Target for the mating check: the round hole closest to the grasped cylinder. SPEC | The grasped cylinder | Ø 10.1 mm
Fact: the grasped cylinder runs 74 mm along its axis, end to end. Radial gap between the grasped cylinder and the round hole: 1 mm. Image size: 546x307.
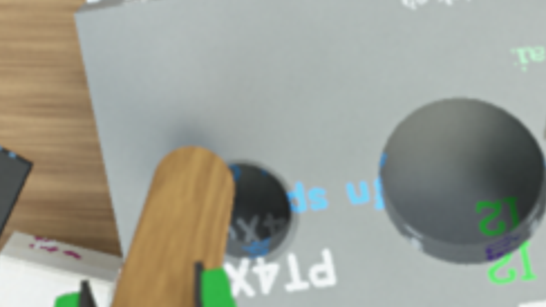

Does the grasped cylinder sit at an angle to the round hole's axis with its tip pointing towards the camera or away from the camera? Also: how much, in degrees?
away, 1°

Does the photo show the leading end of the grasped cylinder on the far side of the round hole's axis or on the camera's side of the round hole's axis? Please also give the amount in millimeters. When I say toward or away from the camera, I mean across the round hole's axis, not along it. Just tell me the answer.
camera's side, 2.6 mm
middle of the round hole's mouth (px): (243, 213)
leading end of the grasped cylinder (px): (192, 187)
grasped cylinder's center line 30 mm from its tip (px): (170, 281)
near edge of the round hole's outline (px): (257, 168)
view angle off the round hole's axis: 20°
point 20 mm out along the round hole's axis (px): (227, 276)
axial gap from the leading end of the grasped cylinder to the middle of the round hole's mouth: 4.3 mm
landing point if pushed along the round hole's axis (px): (197, 175)
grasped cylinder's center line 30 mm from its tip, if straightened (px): (156, 283)
